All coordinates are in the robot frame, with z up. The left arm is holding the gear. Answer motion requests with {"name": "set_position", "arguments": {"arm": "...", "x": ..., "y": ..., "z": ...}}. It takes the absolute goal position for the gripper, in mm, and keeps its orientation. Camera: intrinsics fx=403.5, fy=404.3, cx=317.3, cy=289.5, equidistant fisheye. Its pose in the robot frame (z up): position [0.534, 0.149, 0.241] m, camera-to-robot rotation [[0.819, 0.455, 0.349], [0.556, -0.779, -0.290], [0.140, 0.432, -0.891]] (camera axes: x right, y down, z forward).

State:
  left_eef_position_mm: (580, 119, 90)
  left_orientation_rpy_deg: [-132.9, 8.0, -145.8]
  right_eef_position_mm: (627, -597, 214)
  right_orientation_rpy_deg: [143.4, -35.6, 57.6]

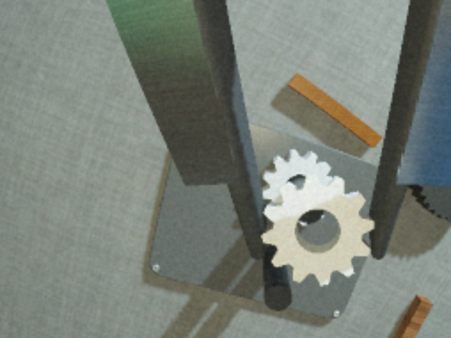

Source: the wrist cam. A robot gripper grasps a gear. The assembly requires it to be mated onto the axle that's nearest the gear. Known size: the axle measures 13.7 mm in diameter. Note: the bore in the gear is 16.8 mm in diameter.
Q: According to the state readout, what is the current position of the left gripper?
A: (580, 119, 90)
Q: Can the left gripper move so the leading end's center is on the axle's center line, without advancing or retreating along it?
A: {"name": "set_position", "arguments": {"arm": "left", "x": 578, "y": 120, "z": 90}}
